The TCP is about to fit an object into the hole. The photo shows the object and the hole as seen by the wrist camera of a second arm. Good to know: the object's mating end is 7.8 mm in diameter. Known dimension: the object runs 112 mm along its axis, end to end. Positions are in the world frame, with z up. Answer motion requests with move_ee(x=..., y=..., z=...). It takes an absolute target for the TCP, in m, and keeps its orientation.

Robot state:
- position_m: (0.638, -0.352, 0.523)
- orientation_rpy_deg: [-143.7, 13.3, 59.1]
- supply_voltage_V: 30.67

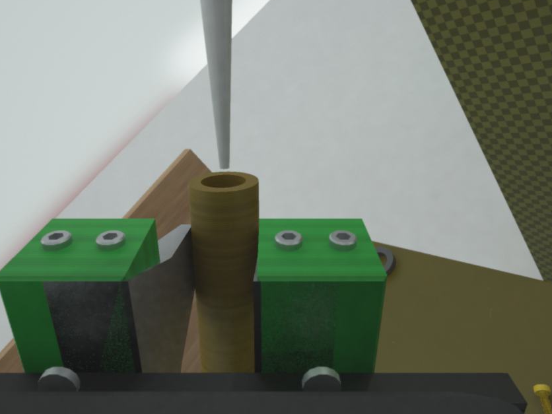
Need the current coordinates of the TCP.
(0.638, -0.352, 0.523)
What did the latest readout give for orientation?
[-143.7, 13.3, 59.1]
